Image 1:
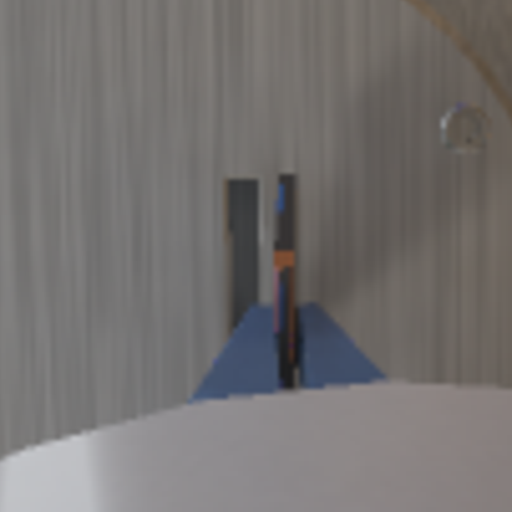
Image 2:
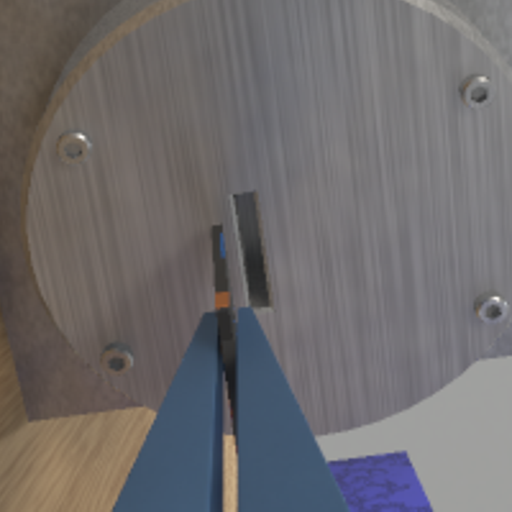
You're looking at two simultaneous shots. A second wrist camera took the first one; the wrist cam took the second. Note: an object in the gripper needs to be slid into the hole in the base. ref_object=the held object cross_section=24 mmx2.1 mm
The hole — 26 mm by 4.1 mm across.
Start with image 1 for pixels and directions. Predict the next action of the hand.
Swing the object's tail end 3° right and 17° up in the image, pivoting on its leading end. Move the object 5.6 mm left and 2.5 mm down in the image. Then slide it straight in.
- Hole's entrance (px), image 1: (245, 277)
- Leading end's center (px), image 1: (288, 261)
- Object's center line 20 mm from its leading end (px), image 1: (286, 323)
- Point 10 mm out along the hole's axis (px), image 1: (246, 284)
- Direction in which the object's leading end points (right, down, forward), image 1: [0.03, -0.40, 0.91]
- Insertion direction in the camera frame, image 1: [-0.02, -0.13, 0.99]
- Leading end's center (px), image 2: (225, 289)
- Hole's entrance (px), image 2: (252, 254)
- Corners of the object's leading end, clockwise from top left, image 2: (211, 225), (222, 223), (240, 354), (229, 356)
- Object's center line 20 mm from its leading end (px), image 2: (230, 346)
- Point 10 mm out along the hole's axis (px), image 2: (255, 292)
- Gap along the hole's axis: 5.5 mm
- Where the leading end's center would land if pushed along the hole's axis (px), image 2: (225, 269)
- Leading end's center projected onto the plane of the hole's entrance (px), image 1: (287, 258)

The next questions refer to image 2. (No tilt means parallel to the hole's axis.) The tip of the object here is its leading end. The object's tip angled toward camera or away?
away

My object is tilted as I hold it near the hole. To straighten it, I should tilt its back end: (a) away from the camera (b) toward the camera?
a
